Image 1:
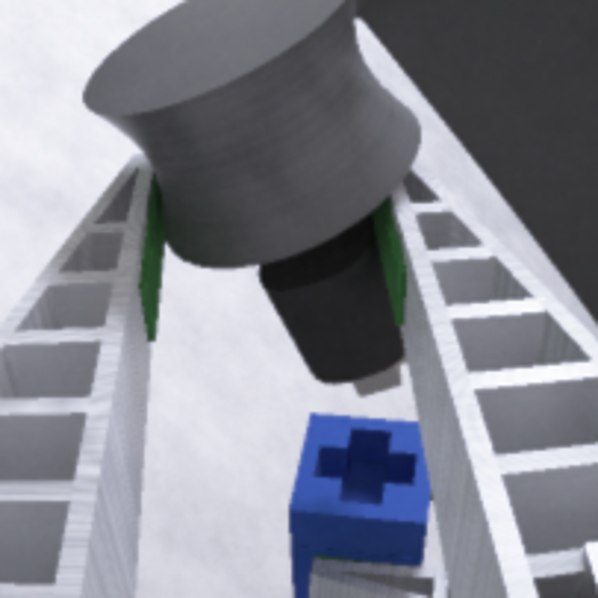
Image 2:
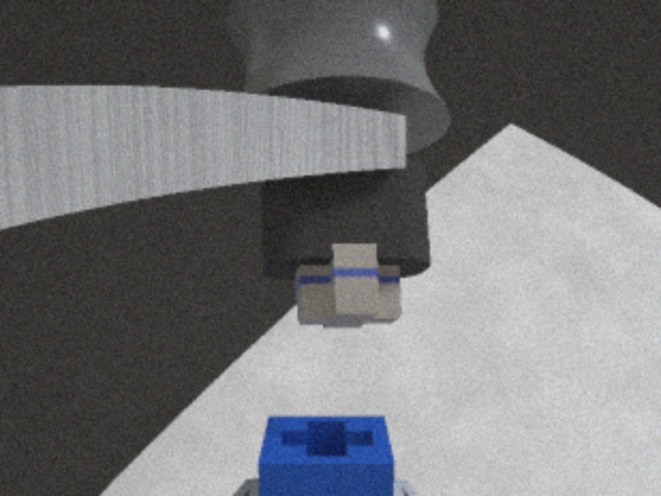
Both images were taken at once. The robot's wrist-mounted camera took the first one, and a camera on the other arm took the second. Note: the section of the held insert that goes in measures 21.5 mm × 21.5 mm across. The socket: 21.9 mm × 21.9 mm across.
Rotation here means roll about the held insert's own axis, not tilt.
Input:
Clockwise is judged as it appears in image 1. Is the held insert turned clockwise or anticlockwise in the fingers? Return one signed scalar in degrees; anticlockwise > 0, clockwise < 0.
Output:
-5

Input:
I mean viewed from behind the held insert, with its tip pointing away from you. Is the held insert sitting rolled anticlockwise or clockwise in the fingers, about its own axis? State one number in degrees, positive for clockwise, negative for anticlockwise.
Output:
5

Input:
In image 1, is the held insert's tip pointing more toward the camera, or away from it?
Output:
away
